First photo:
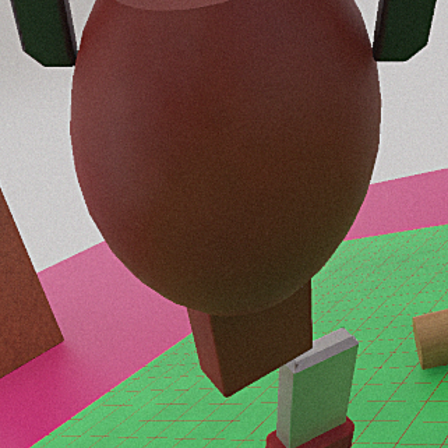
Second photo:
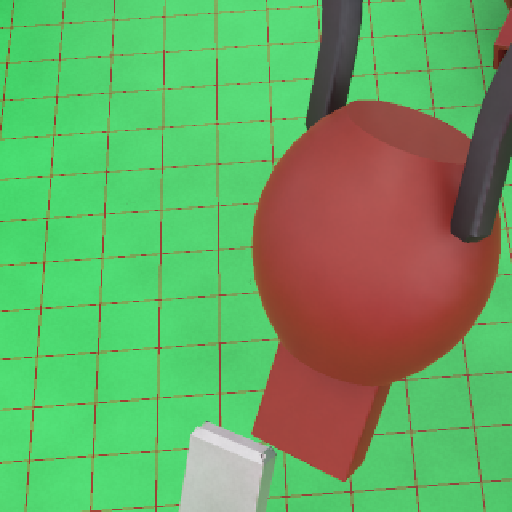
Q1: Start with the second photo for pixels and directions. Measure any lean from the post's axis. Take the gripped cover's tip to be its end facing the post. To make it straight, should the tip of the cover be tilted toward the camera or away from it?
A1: The tip should be tilted 2.2° toward the camera.
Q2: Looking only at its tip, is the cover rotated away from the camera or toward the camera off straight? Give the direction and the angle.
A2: Away from the camera, 2.2°
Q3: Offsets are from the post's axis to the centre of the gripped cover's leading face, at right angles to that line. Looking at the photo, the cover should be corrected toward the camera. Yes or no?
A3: No
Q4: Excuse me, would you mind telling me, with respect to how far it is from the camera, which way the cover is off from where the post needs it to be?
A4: Too near the camera
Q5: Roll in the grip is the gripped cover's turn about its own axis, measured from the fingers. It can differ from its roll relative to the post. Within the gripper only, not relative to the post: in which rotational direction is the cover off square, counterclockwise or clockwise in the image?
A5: Counterclockwise
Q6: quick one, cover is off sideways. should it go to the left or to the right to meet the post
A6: to the left
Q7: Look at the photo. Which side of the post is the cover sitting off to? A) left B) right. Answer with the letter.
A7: B
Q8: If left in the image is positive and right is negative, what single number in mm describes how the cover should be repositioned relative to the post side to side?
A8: +14.4 mm
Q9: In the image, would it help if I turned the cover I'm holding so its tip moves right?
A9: Yes
